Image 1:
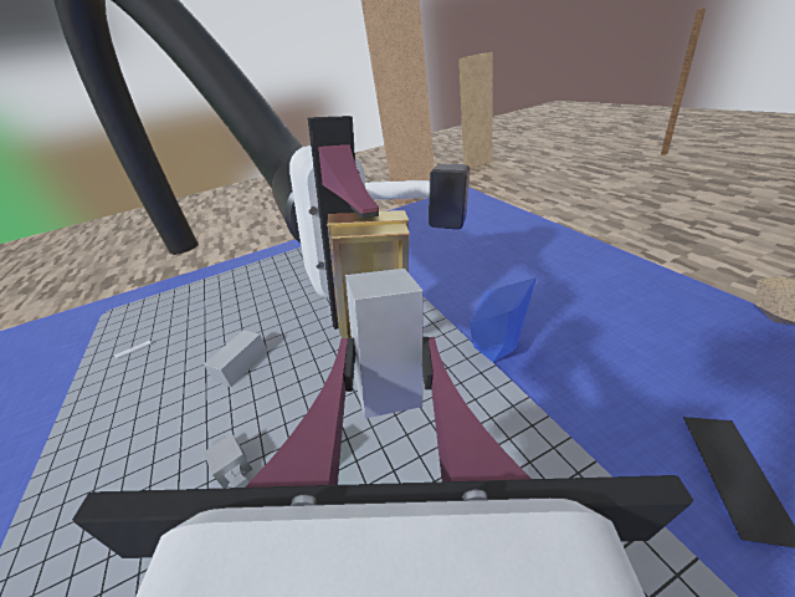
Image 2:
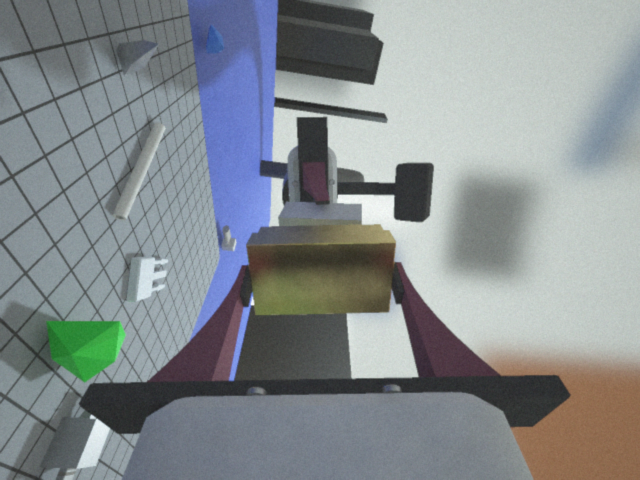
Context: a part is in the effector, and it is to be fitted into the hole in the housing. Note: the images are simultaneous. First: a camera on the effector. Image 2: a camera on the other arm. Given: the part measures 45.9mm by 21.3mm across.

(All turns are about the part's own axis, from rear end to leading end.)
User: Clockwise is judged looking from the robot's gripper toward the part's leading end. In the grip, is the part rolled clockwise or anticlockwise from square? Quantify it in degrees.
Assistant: 1.6 degrees anticlockwise

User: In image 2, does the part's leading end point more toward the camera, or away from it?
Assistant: Toward

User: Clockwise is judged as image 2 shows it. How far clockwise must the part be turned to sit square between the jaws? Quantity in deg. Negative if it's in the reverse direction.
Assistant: -1.6
